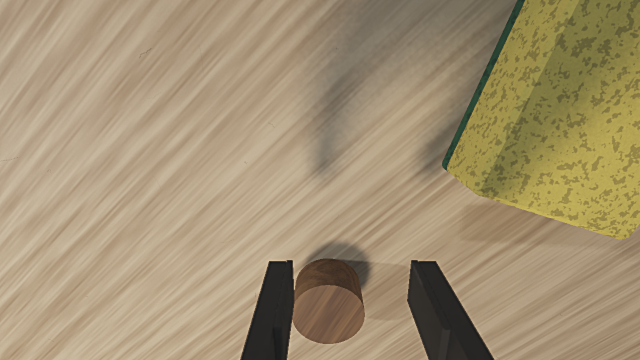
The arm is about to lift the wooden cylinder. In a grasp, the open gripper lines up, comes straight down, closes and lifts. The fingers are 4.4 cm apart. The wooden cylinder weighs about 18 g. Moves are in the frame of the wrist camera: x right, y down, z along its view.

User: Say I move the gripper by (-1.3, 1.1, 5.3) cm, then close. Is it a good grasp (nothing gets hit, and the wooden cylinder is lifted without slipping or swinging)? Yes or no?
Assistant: No

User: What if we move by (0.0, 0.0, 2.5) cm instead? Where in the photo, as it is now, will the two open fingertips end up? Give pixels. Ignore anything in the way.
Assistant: (298, 262) and (393, 262)
